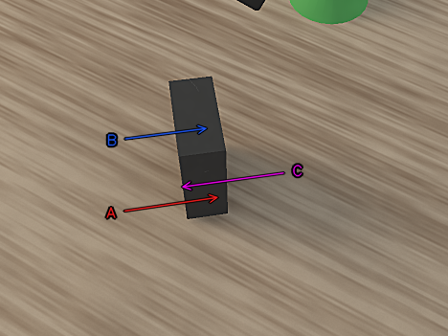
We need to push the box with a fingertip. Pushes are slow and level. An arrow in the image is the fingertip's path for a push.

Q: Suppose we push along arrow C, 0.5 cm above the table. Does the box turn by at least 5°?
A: Yes
